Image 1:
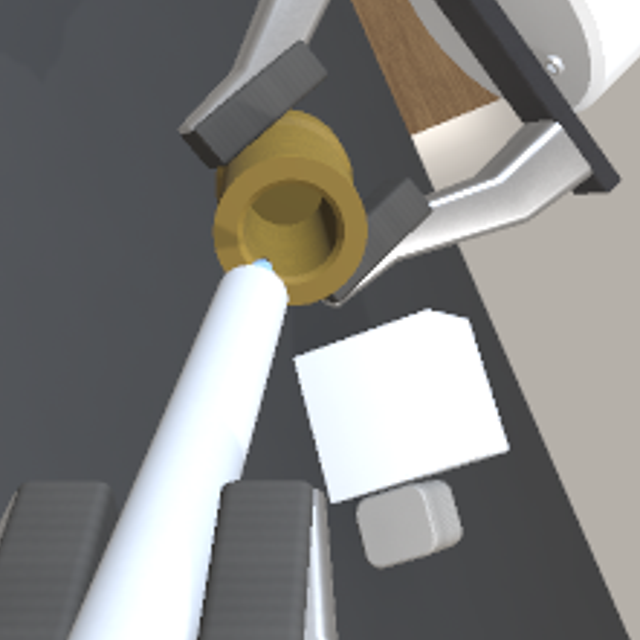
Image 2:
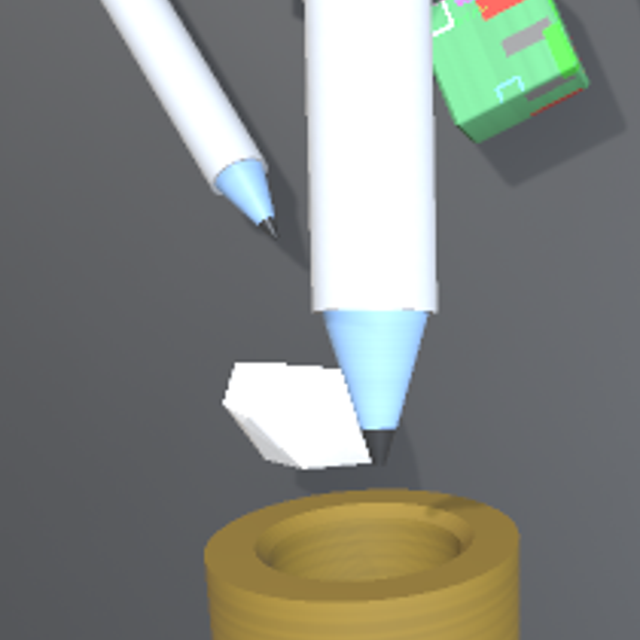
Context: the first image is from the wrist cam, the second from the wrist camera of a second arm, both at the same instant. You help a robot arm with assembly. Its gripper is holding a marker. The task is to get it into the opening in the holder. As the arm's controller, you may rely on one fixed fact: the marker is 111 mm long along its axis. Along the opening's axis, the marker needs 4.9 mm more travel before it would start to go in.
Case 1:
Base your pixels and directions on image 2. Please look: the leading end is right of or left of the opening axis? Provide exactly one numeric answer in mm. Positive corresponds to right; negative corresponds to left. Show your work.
Leading end at [379, 466], opening at [366, 538]
Gap along the axis ≈ 4.9 mm
Pushed straight in, it lands at [381, 515]
Its miss has a component of 15.4 px right
Scale that way ≈ 11.04 px/mm
Offset = 15.4 / 11.04 = 1.4 mm
=> 1.4

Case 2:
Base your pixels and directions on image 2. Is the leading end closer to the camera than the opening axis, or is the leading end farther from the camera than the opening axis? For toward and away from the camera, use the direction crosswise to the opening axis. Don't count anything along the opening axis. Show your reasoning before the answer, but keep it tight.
Image 2: leading end at [379, 466], opening at [366, 538]
Image 1: leading end at [265, 260], opening at [291, 232]
Let g be the gap along the axis, d the offset away from image 2's camera, and s the offset to the right in image 2
s ≈ 1.4 mm
In image 2 it looks 6.7 mm out along the axis: 0.93 g + 0.36 d = 6.7
In image 1 it looks -5.1 mm across the axis (right is positive): -0.72 d - 0.7 s = -5.1
Solving: g = 5.0 mm, d = 5.7 mm
=> farther

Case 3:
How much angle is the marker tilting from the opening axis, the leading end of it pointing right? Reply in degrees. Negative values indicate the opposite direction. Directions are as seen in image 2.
-1

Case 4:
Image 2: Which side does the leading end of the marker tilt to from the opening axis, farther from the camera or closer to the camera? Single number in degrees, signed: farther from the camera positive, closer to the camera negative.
-13
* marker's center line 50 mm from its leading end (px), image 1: [208, 424]
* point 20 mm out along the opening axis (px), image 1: [295, 262]
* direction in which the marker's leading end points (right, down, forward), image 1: [0.02, -0.35, 0.94]
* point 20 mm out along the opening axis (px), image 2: [356, 317]
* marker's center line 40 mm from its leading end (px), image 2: [369, 31]
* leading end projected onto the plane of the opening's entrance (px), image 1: [265, 252]
